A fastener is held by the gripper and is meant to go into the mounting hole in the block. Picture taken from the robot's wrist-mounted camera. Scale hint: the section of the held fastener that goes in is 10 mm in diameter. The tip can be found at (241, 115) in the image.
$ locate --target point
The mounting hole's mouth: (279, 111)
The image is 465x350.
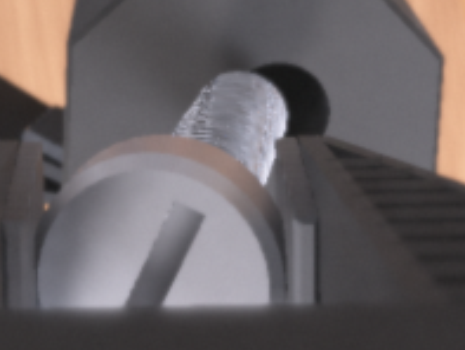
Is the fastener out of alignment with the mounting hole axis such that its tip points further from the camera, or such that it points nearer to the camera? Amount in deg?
8° further
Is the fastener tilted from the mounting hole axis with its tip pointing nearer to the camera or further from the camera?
further
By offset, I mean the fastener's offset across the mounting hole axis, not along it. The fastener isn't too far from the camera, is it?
No, it isn't.
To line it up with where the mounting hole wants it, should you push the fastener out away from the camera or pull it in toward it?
Push out
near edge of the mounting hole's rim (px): (268, 63)
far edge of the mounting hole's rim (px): (289, 159)
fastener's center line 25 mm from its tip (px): (210, 173)
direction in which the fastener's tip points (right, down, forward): [0.18, -0.04, 0.98]
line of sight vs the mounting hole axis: 19°
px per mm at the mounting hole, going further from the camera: 8.8
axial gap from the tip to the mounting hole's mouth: 3 mm
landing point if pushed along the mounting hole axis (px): (239, 105)
